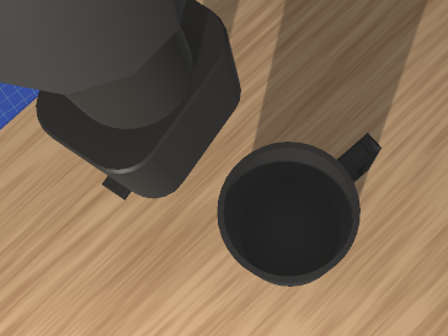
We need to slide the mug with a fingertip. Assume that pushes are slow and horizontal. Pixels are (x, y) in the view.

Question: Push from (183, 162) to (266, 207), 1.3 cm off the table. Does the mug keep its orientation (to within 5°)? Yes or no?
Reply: Yes
